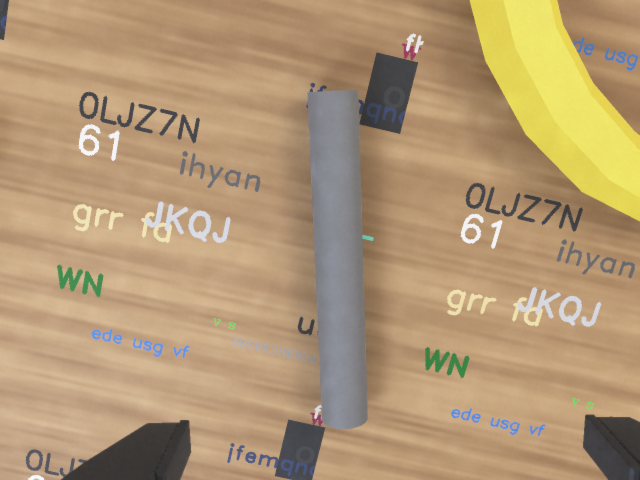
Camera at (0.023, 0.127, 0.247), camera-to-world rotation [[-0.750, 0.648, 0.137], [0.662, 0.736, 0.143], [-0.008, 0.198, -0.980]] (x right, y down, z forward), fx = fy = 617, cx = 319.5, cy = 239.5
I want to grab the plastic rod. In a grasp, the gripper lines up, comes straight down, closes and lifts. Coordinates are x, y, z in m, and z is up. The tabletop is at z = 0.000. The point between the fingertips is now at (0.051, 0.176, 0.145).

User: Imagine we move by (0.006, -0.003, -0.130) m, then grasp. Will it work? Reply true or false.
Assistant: false

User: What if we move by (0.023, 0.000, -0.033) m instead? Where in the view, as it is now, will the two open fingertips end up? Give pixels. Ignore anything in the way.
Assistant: (151, 421) and (447, 417)

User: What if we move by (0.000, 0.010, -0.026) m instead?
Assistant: (245, 406) and (561, 401)

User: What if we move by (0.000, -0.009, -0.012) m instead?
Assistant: (172, 373) and (530, 368)

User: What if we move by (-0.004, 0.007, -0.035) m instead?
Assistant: (254, 370) and (552, 366)
